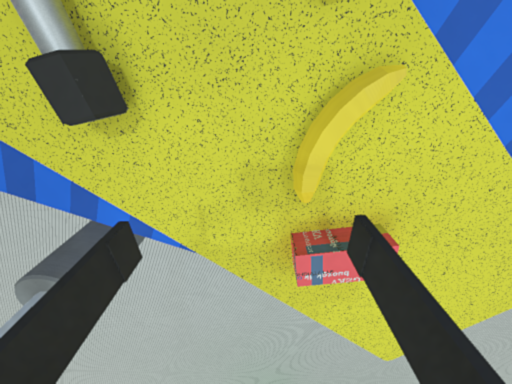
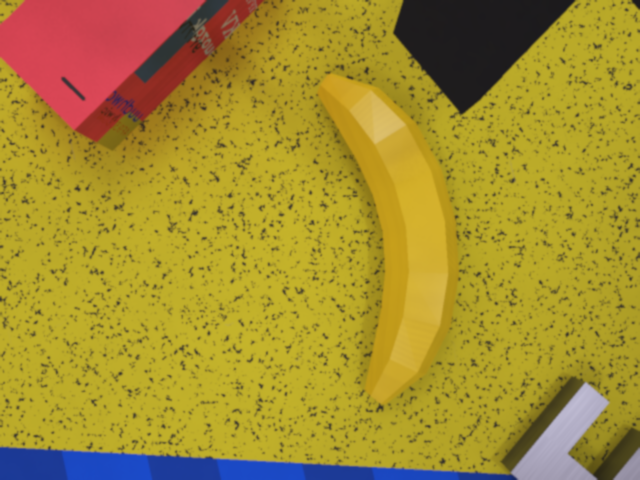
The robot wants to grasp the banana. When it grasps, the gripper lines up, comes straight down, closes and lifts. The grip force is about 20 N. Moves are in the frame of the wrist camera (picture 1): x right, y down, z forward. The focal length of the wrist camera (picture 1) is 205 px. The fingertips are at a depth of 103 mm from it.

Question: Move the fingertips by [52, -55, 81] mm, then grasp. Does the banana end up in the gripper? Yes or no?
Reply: Yes

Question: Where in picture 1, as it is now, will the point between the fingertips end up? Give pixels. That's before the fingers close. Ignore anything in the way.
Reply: [306, 155]

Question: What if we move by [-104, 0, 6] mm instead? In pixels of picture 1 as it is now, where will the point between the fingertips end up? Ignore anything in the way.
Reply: [46, 234]

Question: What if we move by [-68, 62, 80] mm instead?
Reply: [171, 287]

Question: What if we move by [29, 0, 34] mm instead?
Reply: [289, 226]

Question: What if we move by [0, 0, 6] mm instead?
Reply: [242, 234]
